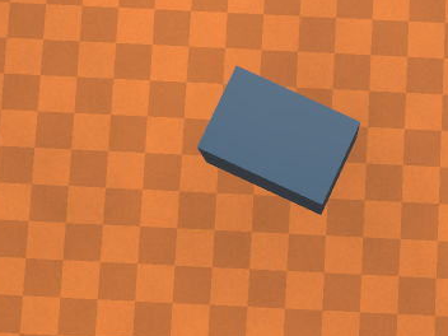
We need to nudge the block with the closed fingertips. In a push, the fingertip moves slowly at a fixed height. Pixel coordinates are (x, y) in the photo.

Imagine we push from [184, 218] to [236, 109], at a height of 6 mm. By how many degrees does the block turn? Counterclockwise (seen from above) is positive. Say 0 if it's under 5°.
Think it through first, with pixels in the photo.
In the photo, it goes mostly up.
The center of mass is at [280, 142]. Projected to the push's height, it's at [280, 147].
The push's line passes left of the center of mass.
Pushing up, left of the center of mass, turns it clockwise.
Answer: -52
